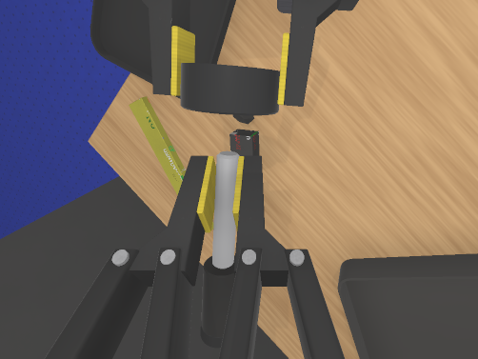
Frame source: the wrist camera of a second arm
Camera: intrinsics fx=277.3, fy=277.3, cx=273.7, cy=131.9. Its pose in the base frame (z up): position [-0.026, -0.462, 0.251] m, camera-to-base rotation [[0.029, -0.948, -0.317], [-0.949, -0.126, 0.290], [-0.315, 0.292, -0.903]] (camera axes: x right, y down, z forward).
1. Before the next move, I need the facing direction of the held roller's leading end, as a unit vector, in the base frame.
[-0.99, 0.00, 0.15]
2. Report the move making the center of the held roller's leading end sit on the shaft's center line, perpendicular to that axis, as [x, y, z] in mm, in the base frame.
[0.0, 0.0, 0.0]
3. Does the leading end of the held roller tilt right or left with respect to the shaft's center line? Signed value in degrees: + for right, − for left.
0
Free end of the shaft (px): (228, 153)
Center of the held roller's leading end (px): (230, 109)
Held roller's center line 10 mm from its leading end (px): (232, 85)
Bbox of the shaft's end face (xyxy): [219, 151, 237, 155]
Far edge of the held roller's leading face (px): (231, 105)
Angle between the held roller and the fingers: 0°
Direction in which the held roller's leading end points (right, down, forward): [-0.08, 0.98, 0.17]
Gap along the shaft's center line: 19.0 mm
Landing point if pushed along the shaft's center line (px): (228, 153)
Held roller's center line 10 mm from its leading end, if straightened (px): (232, 85)
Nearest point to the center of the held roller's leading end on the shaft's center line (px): (230, 109)
